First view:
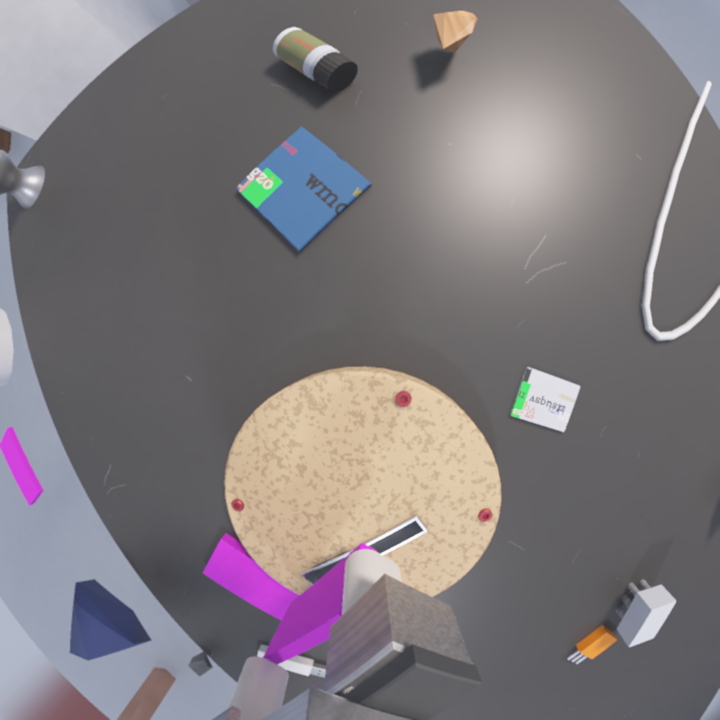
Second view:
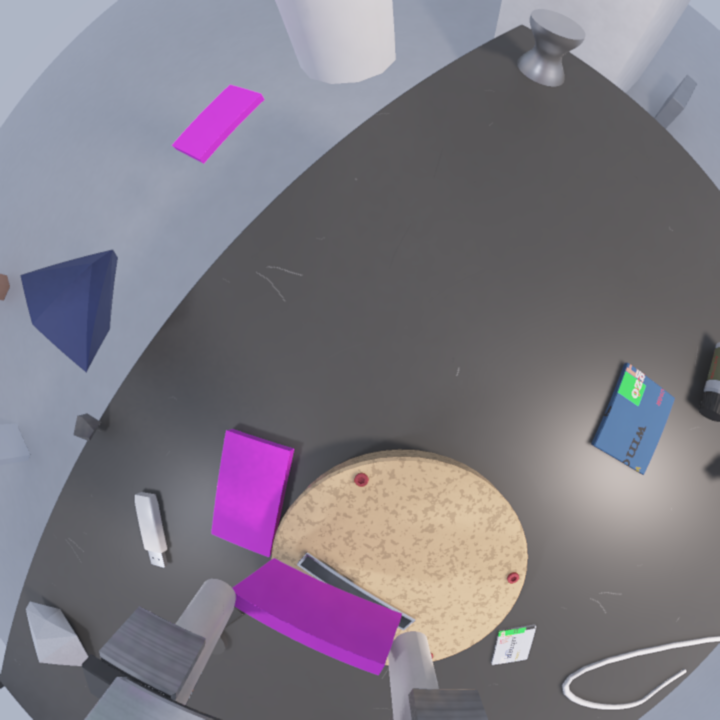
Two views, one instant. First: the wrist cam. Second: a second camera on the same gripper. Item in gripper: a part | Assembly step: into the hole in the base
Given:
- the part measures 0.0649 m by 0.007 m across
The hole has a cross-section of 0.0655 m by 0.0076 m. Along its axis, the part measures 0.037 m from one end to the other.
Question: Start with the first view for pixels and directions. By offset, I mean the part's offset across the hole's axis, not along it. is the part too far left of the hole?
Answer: yes

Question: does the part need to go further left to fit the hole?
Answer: no

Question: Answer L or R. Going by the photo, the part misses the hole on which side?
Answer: L

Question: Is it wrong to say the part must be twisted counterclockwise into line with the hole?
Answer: Yes

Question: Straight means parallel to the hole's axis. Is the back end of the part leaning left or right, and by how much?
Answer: Left, 5.5°

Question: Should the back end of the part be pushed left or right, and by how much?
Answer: Right, 5.5°

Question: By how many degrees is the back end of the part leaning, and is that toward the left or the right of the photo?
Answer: 5.5°, toward the left.

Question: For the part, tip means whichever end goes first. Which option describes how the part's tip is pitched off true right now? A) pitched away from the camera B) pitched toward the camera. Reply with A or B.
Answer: B

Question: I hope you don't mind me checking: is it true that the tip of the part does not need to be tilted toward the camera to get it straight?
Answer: Yes

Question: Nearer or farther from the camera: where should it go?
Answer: nearer

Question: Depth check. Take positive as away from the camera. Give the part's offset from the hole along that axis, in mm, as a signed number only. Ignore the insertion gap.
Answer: +7.3

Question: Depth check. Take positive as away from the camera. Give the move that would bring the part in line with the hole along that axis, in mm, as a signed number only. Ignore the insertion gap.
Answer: -7.3
